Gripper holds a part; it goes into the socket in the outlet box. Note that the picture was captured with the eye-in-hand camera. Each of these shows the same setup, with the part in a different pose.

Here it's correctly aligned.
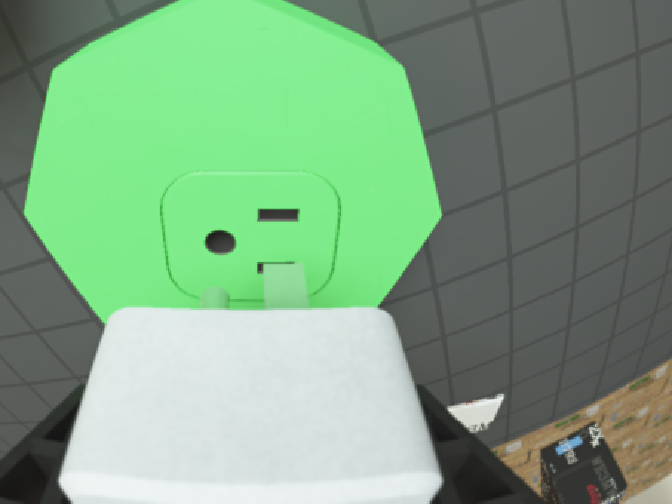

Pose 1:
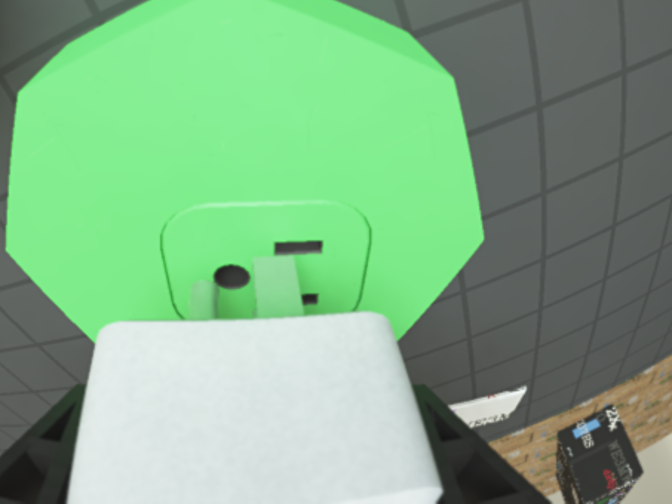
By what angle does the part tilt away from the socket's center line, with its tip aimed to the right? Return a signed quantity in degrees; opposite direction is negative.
-3
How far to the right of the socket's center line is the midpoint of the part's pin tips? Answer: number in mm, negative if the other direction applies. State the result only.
-4.4
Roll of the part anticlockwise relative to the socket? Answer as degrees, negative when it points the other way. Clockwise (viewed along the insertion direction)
-2
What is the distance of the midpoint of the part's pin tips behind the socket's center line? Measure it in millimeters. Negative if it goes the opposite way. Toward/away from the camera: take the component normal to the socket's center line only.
0.1
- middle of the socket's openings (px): (266,276)

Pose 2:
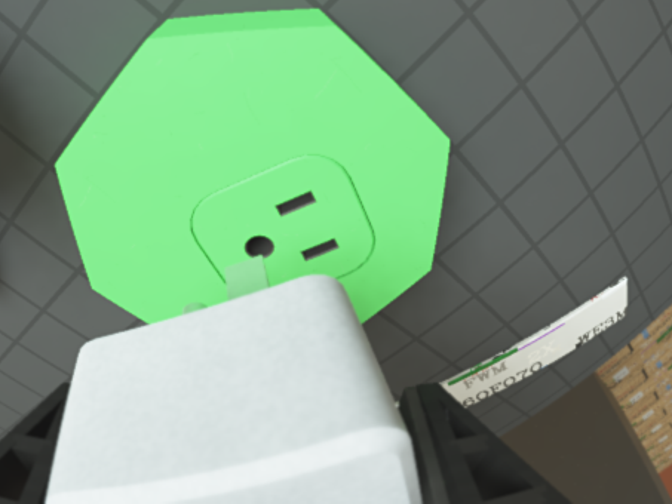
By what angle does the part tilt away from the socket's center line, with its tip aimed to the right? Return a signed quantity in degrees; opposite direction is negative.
-6
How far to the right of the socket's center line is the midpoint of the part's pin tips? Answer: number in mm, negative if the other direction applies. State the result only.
-10.9
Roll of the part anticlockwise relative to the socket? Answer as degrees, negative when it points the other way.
-8
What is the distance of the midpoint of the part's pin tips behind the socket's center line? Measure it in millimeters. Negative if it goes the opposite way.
-0.8
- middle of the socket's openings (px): (285,237)

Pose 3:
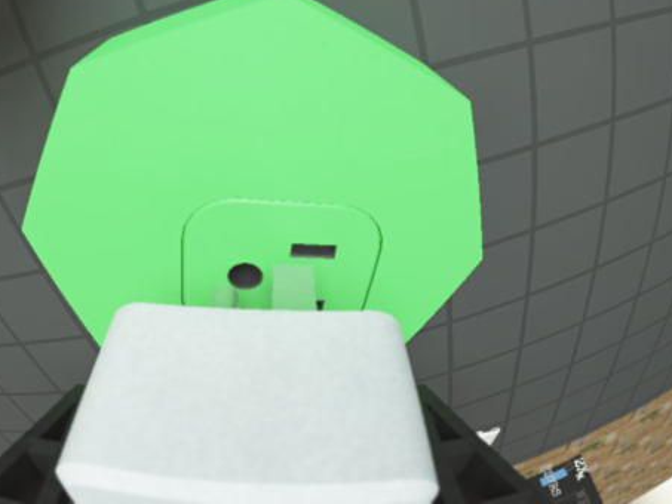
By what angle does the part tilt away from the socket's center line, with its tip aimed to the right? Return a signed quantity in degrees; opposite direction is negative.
3
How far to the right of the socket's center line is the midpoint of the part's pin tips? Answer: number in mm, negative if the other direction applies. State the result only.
-3.3
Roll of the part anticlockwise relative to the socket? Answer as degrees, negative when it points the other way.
5
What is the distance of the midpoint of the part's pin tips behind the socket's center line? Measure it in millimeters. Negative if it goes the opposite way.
0.2
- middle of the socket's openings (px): (278,278)

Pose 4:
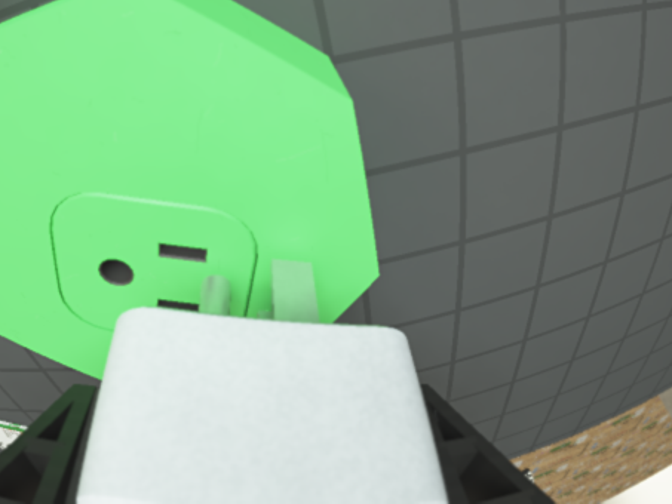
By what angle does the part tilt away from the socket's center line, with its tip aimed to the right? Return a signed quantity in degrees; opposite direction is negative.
-1
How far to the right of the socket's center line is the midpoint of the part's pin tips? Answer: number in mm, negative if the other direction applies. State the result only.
16.9
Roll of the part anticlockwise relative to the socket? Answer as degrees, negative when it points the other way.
-1
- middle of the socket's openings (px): (150,277)

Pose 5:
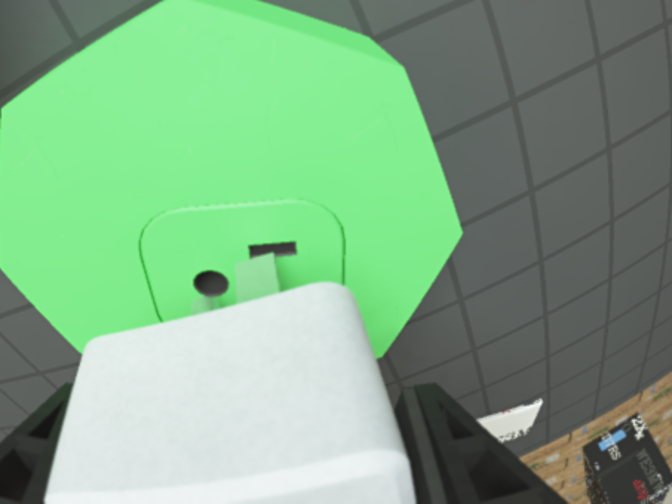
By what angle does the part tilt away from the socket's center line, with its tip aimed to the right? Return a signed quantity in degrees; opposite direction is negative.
-3
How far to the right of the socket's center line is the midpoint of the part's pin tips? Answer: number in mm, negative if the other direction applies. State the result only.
-1.2
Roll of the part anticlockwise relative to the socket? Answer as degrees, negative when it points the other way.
13
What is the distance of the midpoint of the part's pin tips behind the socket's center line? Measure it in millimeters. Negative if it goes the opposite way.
1.3
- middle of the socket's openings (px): (245,281)

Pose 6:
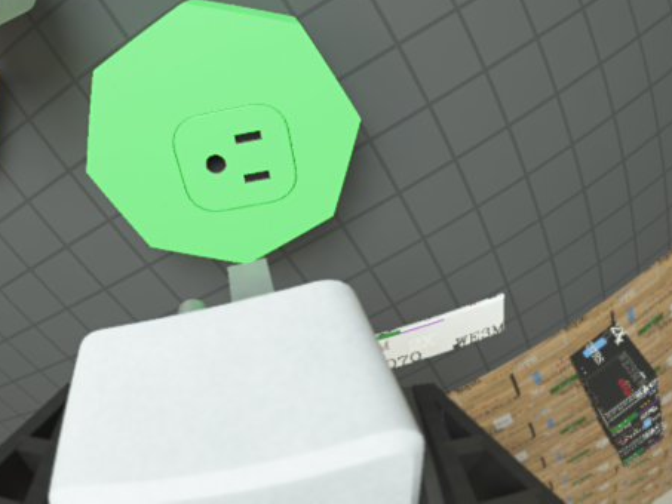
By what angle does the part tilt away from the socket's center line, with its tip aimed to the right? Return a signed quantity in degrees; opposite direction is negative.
-7
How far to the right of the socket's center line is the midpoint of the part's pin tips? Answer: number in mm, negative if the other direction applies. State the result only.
1.0
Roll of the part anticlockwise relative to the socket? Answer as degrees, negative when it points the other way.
1
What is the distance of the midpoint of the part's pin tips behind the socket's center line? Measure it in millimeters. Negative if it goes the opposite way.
-1.6
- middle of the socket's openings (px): (235,160)

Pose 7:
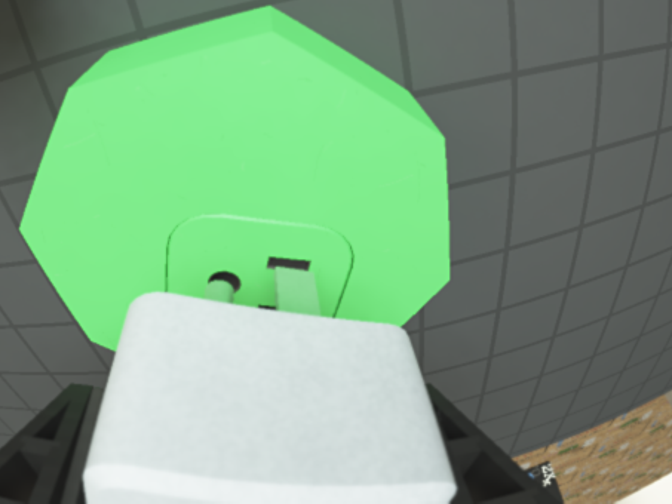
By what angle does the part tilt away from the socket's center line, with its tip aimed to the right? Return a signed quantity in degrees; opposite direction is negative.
-1
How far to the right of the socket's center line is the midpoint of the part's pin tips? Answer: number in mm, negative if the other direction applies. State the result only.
-0.3
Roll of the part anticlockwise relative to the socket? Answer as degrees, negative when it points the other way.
-5
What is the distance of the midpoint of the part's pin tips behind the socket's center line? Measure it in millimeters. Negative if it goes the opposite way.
-5.5
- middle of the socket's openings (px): (255,286)
